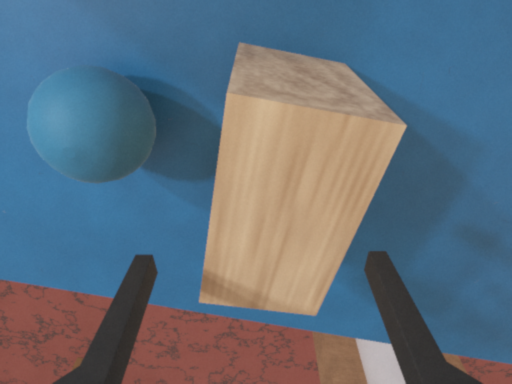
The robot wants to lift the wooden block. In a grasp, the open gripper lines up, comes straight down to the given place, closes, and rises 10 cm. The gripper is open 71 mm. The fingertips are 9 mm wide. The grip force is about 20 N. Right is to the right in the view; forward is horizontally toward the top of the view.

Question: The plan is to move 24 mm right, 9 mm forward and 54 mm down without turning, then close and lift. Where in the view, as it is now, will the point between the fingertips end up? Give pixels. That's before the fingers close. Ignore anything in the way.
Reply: (310, 161)

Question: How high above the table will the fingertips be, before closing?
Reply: 20 mm

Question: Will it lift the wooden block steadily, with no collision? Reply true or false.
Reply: false
